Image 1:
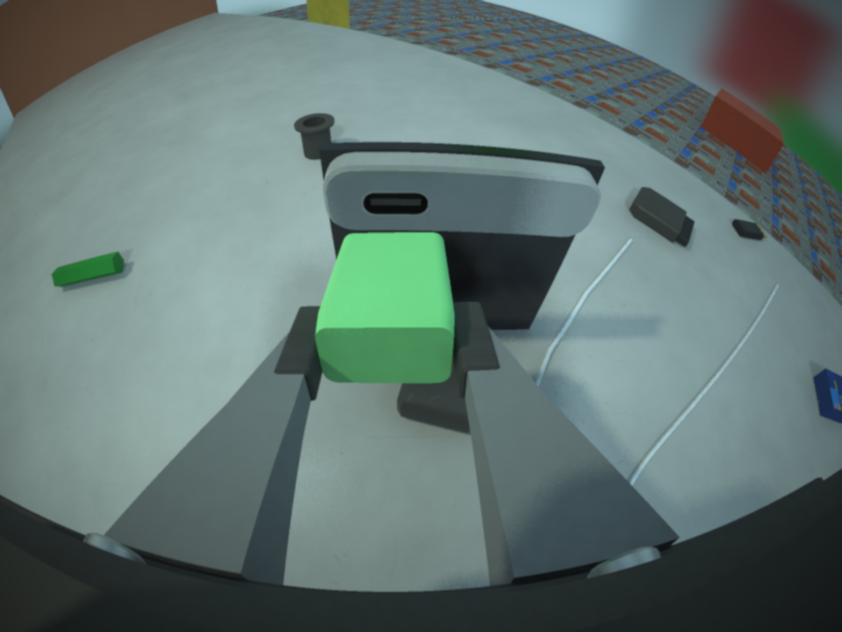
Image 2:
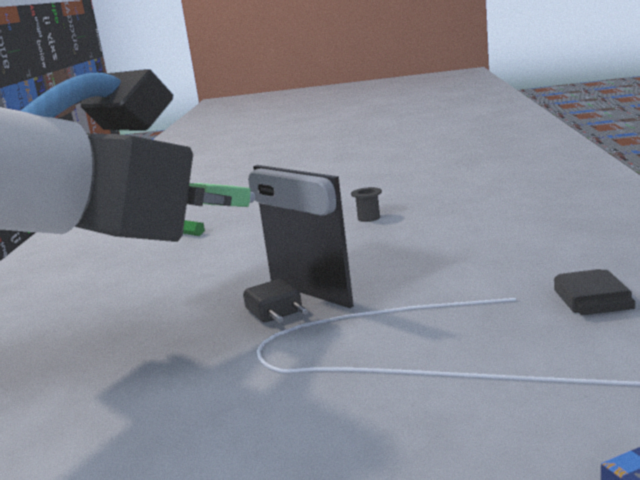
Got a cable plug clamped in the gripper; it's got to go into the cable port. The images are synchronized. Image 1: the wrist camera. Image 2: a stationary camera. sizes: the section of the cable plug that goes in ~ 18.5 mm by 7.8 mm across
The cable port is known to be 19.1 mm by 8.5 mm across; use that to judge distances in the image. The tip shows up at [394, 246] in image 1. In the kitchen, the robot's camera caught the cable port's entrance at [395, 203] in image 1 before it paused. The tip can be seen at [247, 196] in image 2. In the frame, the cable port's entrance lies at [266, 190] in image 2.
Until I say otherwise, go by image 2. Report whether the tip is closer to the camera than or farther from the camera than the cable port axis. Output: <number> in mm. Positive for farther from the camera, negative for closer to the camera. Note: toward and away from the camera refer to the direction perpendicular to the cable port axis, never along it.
-0.1

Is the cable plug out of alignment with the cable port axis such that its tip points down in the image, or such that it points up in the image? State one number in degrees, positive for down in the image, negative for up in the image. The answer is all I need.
18

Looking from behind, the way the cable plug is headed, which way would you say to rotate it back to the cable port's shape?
Clockwise.

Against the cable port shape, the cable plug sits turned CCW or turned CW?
CCW

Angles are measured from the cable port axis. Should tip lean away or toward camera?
toward

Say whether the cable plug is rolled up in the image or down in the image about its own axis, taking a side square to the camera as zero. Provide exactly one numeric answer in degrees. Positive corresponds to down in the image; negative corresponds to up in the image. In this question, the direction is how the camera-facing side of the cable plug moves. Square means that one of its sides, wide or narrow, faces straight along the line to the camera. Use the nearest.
2

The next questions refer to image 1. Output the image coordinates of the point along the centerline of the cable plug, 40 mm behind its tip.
[385, 348]

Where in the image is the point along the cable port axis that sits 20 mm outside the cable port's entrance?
[394, 252]

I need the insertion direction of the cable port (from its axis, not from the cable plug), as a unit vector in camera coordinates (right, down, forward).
[-0.03, -0.83, 0.56]

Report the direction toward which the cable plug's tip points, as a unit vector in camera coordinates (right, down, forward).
[-0.02, -0.60, 0.80]

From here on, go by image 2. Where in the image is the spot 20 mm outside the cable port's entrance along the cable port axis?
[244, 197]

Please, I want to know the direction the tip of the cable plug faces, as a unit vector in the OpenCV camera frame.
[0.74, 0.02, 0.68]

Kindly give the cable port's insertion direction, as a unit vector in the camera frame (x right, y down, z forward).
[0.72, -0.31, 0.62]

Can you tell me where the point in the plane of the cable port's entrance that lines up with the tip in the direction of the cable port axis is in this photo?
[266, 190]

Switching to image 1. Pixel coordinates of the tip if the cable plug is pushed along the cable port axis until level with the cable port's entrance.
[396, 203]
